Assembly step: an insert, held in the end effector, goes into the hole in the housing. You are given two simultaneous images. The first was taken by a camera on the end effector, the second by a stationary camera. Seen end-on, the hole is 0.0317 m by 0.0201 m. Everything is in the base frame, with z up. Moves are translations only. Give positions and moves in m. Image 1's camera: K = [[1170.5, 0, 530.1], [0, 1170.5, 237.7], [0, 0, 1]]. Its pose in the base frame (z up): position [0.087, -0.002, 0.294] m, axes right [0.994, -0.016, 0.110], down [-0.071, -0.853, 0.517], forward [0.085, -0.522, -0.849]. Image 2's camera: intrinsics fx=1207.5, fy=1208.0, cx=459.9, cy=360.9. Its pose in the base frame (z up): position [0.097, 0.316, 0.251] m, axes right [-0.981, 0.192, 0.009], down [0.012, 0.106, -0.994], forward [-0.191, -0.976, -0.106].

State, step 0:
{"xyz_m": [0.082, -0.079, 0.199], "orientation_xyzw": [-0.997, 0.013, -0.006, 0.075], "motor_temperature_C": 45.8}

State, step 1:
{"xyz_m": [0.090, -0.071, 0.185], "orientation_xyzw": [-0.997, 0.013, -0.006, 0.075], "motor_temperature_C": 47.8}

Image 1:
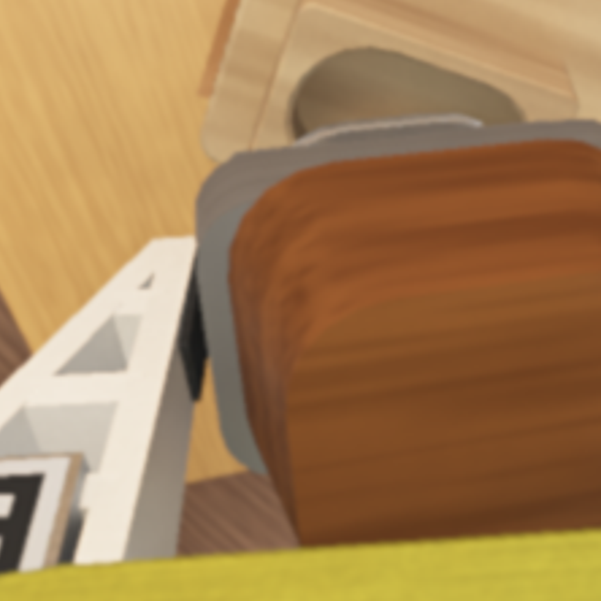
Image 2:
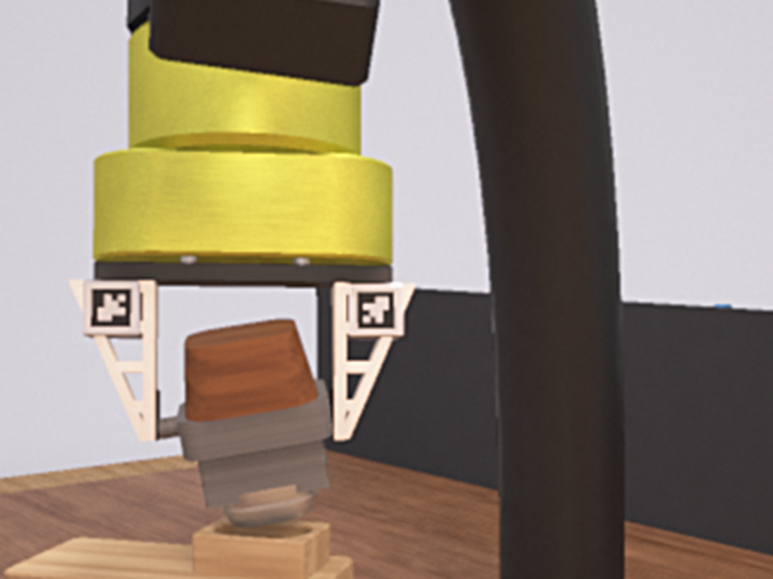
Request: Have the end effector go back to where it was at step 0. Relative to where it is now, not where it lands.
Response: [-0.008, -0.008, 0.014]

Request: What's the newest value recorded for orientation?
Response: [-0.997, 0.013, -0.006, 0.075]

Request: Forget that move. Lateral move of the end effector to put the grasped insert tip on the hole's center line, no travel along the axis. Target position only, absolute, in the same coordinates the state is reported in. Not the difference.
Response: [0.093, -0.068, 0.185]

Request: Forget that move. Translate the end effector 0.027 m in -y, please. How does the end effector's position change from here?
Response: [0.000, -0.027, 0.000]
